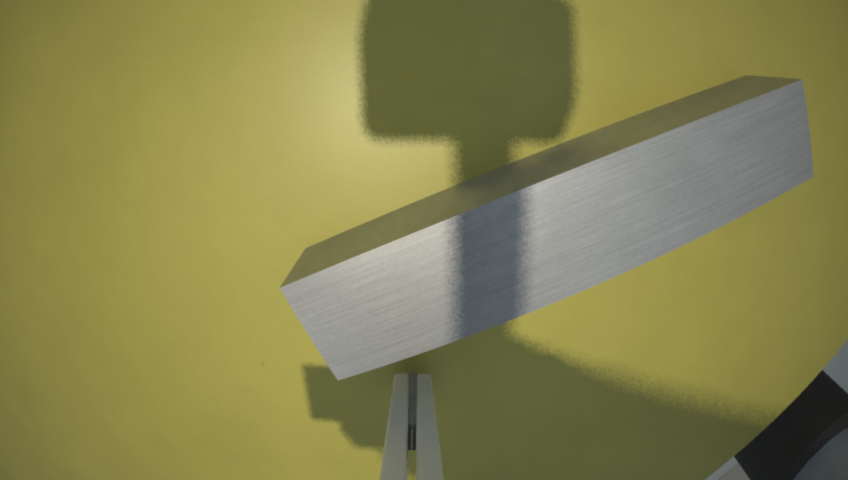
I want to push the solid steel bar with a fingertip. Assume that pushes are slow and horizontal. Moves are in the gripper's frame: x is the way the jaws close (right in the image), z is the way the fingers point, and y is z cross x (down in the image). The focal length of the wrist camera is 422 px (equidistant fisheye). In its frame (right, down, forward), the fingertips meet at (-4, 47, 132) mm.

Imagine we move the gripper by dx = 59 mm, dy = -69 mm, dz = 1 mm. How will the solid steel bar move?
It slides along with almost no turn.
